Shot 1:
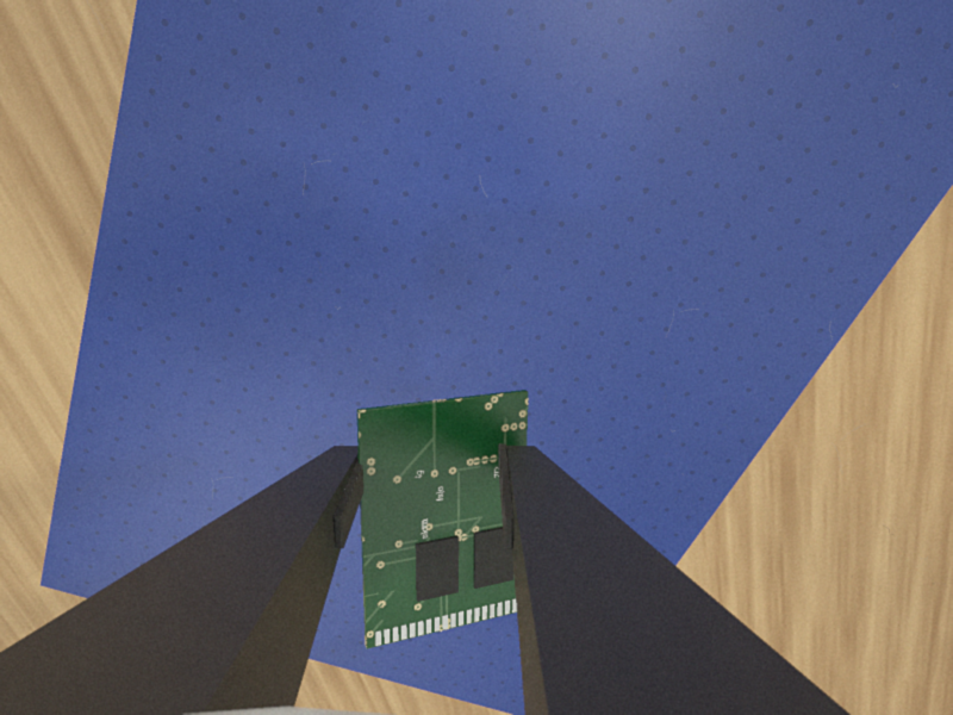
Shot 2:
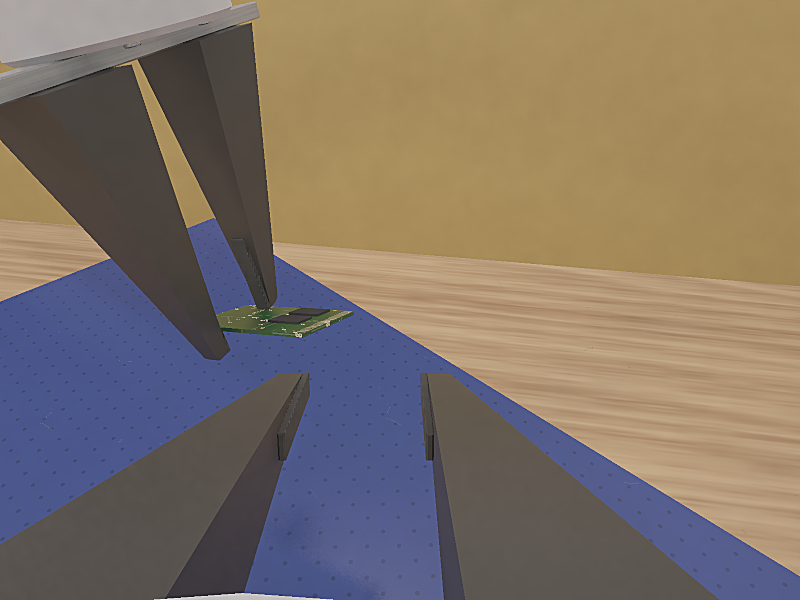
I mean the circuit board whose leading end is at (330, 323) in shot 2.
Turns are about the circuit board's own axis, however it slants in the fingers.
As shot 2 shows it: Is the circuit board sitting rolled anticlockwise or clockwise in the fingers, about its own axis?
clockwise
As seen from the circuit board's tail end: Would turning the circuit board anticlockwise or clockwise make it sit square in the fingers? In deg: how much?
clockwise, 22.1°
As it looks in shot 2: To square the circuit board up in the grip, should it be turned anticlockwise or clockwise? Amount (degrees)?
anticlockwise, 22.1°
